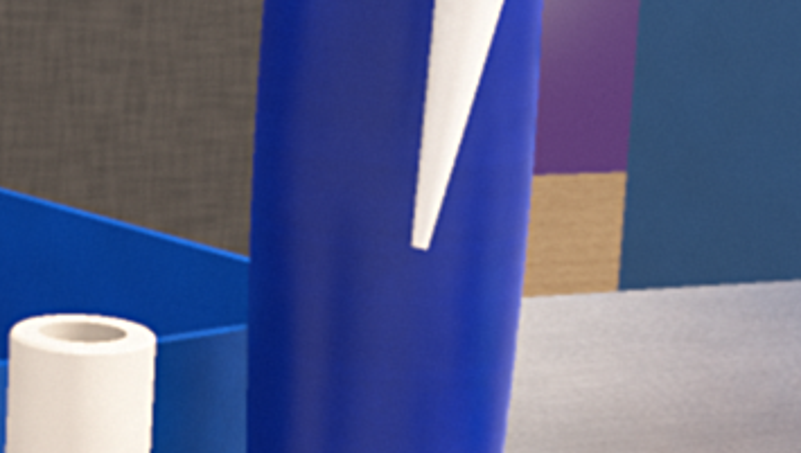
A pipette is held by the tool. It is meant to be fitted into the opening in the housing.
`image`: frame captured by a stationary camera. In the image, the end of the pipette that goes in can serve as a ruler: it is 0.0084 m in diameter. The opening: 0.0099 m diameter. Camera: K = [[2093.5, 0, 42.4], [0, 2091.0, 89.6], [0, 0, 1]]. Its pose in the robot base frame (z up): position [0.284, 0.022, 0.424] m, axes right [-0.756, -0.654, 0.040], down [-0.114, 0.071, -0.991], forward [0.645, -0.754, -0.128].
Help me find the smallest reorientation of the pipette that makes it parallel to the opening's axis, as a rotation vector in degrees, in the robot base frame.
[-11, 2, 0]
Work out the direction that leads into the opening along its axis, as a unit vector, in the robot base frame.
[0.00, 0.00, -1.00]
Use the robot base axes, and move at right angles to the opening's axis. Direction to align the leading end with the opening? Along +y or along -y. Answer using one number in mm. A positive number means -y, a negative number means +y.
-31.6
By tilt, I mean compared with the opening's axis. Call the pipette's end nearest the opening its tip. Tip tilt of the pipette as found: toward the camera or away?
As found, the tip is tilted 8° toward the camera.
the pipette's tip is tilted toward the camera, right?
yes
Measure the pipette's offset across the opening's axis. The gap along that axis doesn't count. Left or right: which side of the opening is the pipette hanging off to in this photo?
right
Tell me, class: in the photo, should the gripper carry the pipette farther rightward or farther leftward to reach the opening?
It should carry it farther leftward.
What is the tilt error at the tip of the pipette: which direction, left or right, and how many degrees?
Left, 8°
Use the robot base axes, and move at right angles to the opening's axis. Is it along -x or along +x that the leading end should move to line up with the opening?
+x
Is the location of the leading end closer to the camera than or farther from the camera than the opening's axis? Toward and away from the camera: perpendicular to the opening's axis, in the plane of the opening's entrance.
Farther
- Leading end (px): (419, 247)
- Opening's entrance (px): (82, 331)
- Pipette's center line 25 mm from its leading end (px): (462, 30)
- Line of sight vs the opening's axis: 76 degrees
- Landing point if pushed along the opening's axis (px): (414, 325)
